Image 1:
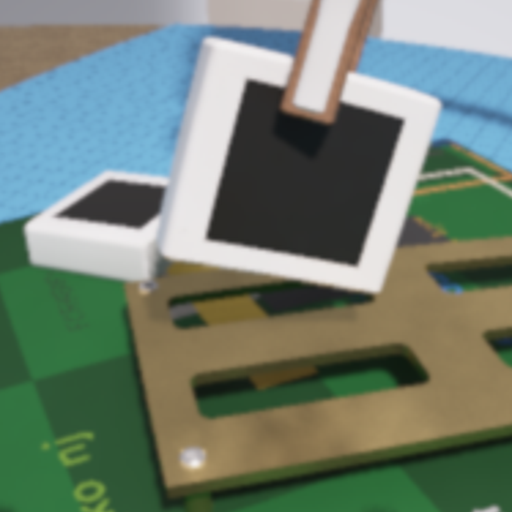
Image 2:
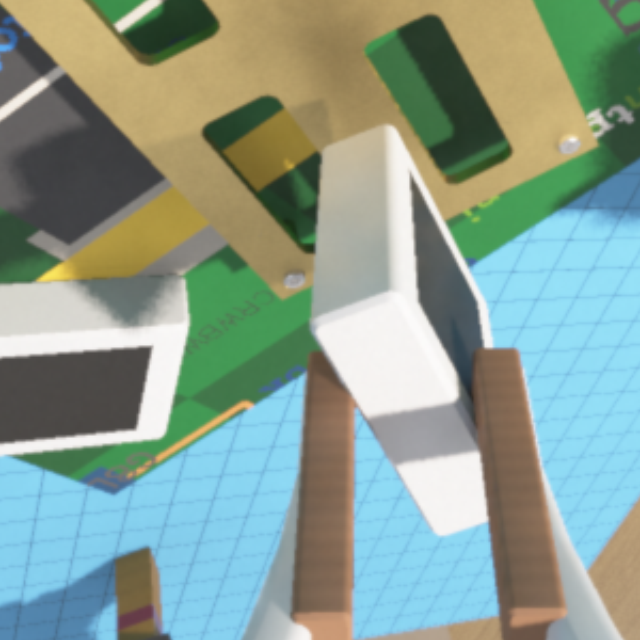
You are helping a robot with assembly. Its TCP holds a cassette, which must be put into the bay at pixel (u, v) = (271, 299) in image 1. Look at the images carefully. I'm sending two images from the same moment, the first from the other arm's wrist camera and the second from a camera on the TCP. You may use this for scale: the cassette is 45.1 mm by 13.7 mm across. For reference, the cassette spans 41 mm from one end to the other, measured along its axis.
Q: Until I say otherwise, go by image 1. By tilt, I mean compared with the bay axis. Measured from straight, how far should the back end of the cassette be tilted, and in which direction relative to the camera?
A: 10°, toward the camera

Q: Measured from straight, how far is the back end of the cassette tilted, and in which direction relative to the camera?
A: 10°, away from the camera

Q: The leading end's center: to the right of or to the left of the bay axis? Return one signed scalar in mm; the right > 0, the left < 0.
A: 0

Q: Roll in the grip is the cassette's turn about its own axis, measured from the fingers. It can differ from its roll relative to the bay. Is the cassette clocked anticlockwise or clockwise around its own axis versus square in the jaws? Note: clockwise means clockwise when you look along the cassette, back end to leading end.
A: anticlockwise

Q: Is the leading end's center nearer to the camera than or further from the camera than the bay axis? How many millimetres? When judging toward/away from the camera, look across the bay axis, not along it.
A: nearer, 18 mm

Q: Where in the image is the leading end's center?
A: (268, 266)

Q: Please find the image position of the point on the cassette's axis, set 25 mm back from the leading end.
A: (302, 146)

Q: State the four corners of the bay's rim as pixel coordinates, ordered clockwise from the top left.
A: (165, 297), (356, 271), (378, 302), (175, 331)

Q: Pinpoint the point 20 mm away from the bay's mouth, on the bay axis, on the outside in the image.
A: (269, 220)

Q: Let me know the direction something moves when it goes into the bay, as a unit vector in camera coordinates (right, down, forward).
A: [0.00, 0.77, 0.64]

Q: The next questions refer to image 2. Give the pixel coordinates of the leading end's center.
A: (406, 230)

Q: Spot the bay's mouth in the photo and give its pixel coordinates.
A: (291, 180)

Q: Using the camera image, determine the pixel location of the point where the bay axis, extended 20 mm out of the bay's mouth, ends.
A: (310, 269)

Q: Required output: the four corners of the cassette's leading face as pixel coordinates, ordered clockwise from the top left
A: (325, 148), (388, 124), (483, 306), (423, 327)

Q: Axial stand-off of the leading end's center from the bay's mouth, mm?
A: 18 mm

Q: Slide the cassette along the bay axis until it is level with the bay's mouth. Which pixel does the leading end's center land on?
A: (382, 153)

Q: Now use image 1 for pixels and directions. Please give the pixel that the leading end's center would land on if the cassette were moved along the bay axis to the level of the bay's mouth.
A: (269, 342)

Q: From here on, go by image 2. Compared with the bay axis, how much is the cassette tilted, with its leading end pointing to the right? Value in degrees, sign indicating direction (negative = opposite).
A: 10

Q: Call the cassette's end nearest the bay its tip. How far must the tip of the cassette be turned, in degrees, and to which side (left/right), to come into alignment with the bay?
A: 10 degrees, left
